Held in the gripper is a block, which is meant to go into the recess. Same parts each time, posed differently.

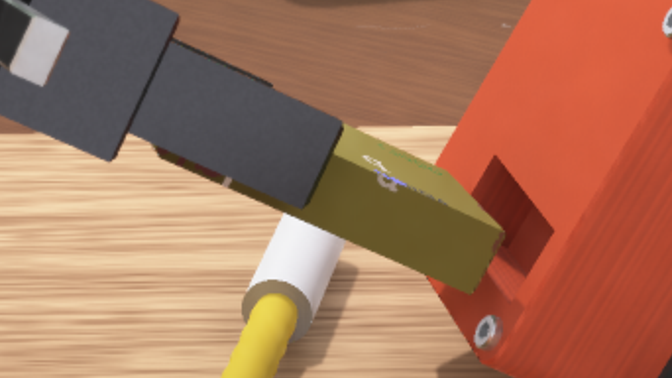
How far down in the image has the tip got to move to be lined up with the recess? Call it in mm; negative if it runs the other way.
-4.0

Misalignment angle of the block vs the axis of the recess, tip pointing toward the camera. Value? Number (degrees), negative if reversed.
0

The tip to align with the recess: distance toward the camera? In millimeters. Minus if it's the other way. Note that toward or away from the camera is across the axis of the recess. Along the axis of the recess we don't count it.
1.2

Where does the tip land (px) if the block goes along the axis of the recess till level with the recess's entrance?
(490, 245)

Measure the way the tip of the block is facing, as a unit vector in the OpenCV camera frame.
[0.84, 0.39, 0.37]

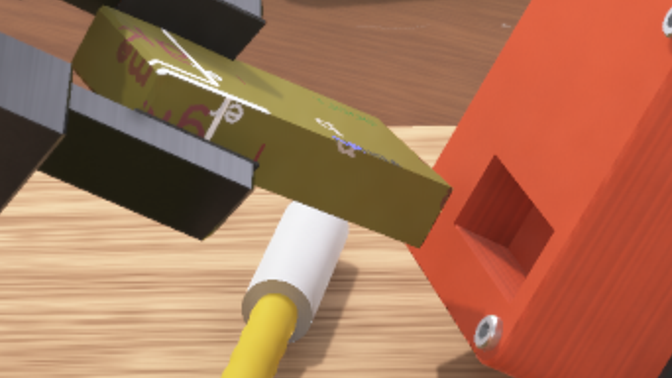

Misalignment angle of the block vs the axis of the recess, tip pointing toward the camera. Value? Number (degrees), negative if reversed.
-10

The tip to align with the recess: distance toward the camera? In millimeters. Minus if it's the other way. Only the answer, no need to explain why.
18.2

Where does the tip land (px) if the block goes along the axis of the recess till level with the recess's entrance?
(461, 210)

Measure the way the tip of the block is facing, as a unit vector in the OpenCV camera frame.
[0.78, 0.32, 0.53]
